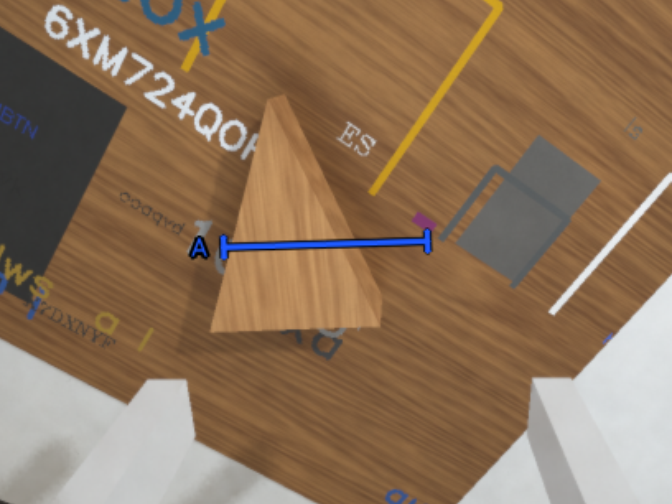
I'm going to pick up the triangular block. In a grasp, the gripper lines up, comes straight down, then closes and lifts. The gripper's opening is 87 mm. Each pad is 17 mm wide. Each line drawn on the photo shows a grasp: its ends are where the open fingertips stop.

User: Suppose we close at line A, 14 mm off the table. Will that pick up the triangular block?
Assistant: Yes
